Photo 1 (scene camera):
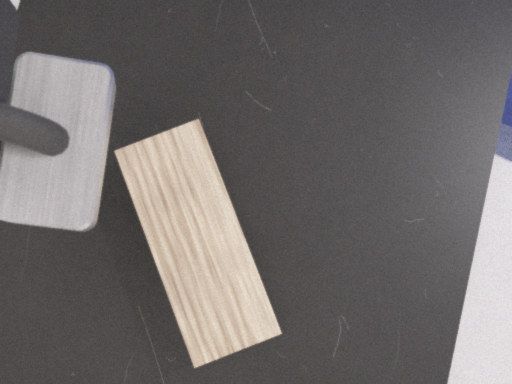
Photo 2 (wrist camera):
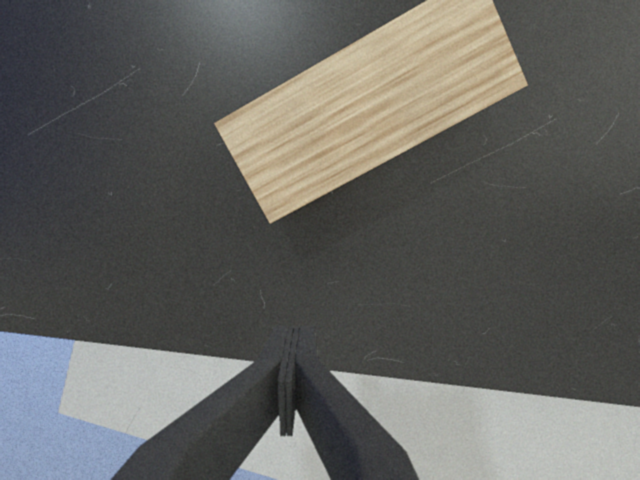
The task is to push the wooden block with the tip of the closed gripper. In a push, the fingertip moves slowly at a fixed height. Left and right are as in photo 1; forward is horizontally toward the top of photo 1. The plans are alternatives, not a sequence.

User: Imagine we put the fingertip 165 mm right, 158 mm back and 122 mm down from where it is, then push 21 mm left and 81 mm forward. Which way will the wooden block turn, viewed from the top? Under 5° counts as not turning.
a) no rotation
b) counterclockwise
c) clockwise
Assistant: b

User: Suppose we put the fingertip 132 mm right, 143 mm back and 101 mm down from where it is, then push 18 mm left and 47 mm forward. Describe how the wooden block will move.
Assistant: It slides along with almost no turn.

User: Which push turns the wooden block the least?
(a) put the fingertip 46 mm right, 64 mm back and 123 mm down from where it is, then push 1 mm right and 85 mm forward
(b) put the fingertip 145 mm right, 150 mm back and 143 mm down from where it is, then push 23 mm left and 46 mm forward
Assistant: (b)

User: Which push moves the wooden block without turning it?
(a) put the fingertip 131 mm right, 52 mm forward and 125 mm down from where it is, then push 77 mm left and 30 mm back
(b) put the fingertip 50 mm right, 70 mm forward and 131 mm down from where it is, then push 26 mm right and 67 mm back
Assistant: (b)
